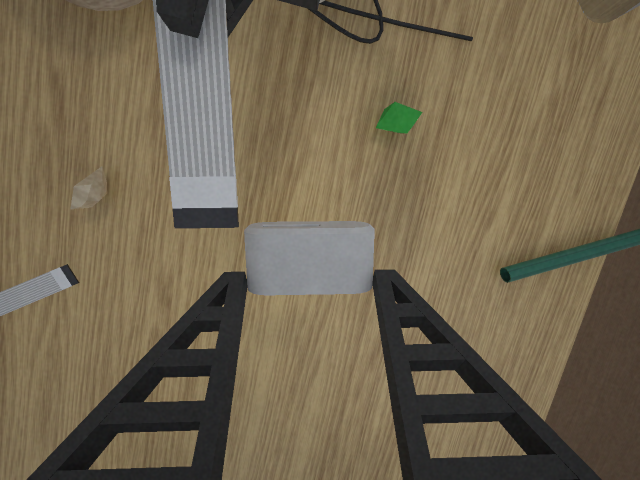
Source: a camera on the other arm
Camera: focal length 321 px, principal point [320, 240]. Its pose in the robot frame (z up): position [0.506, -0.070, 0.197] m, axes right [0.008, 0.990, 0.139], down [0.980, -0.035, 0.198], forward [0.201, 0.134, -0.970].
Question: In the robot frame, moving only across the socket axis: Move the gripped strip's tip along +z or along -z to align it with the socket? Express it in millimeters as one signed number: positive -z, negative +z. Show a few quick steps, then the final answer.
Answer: Move right ≈ 18.1 mm, along [0.00, 1.00, -0.07]
Move farther from the camera ≈ 10.3 mm, along [-0.03, -0.07, -1.00]
z: 18.1 × -0.07 + 10.3 × -1.0 = -11.6 mm
Answer: 11.6

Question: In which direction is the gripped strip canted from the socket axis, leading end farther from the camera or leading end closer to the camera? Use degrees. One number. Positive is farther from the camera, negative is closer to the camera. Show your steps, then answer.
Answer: If it were straight, the gripped strip would be seen about 80° from end-on
It's seen about 82° from end-on
Its tail end leans 82 - 80 = 2° farther from the camera, so its leading end points closer to the camera
Answer: -2

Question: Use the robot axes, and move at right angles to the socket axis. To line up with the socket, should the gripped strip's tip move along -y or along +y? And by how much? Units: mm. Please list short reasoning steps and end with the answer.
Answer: Move right ≈ 18.1 mm, along [0.00, 1.00, -0.07]
Move farther from the camera ≈ 10.3 mm, along [-0.03, -0.07, -1.00]
y: 18.1 × 1.0 + 10.3 × -0.07 = 17.4 mm
Answer: 17.4 mm +y

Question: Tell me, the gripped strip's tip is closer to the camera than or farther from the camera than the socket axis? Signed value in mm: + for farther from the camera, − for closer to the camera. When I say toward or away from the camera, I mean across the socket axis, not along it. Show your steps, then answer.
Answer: Leading end at [207, 227], socket at [291, 225]
Gap along the axis ≈ 2.2 mm
Pushed straight in, it lands at [207, 238]
Its miss has a component of 9.2 px closer to the camera
Scale that way ≈ 0.88 px/mm
Offset = 9.2 / 0.88 = 10.5 mm
Answer: -10.5

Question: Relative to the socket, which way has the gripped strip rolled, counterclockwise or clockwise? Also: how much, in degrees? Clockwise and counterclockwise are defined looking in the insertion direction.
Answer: 0 degrees

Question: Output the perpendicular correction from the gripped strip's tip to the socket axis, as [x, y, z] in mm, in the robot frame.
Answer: [-0.3, 17.3, -11.6]

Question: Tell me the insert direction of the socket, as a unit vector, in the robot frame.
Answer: [1.00, 0.00, -0.03]
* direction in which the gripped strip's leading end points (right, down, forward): [0.01, 0.98, 0.19]
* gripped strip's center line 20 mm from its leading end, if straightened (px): [198, 121]
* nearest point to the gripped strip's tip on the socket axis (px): [290, 216]
